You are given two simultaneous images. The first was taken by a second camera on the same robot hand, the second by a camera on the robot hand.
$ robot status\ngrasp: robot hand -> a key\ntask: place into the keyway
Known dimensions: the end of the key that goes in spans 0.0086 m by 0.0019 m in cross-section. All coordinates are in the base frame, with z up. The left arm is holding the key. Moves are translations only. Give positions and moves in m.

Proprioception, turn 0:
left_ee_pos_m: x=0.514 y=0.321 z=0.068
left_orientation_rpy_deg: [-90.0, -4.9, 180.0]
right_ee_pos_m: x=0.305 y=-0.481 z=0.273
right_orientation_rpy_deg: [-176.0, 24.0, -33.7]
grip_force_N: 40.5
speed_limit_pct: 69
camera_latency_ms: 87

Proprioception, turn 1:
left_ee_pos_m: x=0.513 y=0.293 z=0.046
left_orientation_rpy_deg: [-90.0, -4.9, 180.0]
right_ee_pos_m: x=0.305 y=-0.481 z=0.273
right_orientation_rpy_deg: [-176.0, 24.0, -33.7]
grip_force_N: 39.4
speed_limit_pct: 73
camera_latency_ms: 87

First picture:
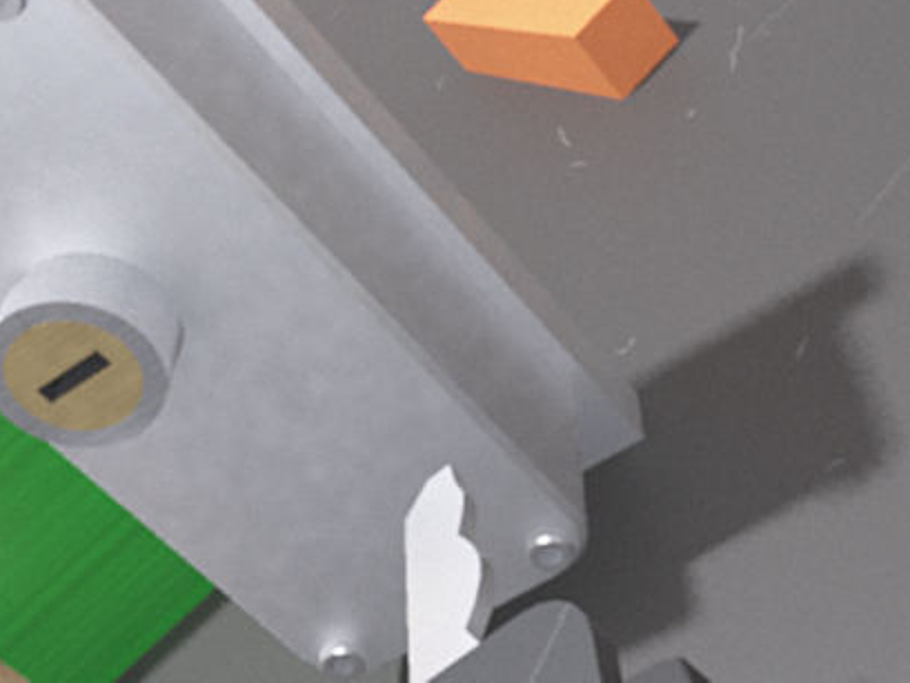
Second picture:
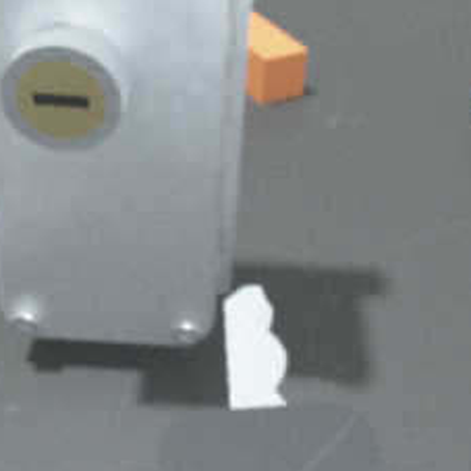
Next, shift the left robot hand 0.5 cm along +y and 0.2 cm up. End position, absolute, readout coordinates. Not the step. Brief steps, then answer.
Now at x=0.513 y=0.293 z=0.046
Move by x=0.000 y=0.005 z=0.002
x: 0.513 + 0.000 = 0.513
y: 0.293 + 0.005 = 0.298
z: 0.046 + 0.002 = 0.048
So: x=0.513 y=0.298 z=0.048
